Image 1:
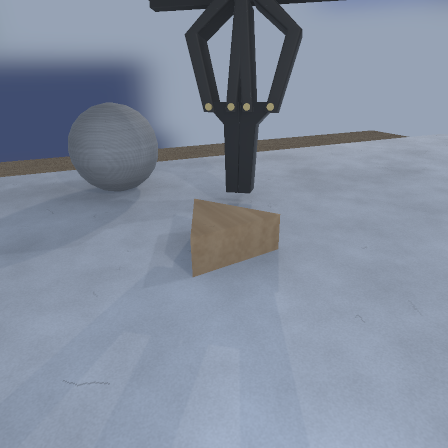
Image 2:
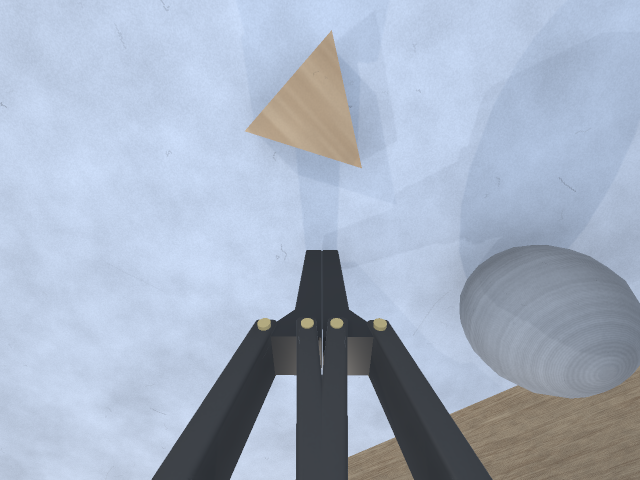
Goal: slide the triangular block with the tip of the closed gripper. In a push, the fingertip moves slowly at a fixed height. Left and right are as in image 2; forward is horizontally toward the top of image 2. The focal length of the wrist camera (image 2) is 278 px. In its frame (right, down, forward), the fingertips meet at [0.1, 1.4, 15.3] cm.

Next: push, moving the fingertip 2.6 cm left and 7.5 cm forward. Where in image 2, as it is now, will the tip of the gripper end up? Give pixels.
[264, 117]

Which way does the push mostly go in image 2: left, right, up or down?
up

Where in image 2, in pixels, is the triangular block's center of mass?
[313, 115]

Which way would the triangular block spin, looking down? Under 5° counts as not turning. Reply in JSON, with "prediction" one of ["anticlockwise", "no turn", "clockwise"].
{"prediction": "clockwise"}

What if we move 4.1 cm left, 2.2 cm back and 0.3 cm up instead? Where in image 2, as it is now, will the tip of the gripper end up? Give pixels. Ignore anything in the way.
[249, 302]

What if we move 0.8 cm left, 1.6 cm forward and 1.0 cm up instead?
[305, 245]

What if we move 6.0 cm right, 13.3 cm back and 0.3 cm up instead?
[407, 437]
